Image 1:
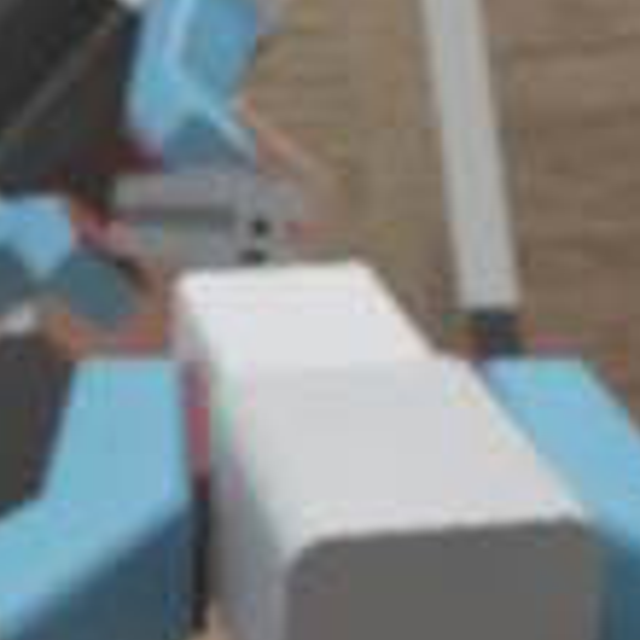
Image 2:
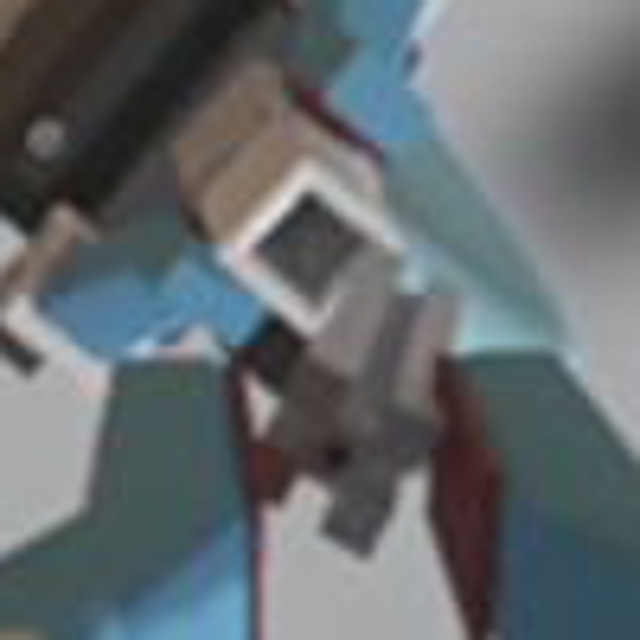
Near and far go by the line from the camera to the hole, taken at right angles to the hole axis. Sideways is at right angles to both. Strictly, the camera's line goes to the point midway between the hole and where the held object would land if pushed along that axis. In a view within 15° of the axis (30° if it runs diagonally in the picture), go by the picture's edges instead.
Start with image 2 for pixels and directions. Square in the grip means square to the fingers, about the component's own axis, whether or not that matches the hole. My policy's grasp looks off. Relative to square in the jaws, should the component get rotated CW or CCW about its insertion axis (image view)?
CCW
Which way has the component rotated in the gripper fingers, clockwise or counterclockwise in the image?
Clockwise
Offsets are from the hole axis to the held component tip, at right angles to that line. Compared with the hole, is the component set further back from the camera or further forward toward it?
Further forward
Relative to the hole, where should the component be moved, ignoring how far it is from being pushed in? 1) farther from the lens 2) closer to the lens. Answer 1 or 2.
1
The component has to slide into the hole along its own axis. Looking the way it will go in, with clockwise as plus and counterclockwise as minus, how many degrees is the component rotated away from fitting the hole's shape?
-14°
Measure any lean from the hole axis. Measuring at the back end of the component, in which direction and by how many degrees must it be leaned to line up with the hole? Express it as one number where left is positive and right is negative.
-7°
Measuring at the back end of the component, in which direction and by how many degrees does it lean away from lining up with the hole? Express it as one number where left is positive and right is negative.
+7°
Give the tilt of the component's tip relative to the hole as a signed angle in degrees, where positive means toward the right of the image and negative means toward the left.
+7°
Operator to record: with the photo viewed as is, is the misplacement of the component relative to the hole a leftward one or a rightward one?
Rightward
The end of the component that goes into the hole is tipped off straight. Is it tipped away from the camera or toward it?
away
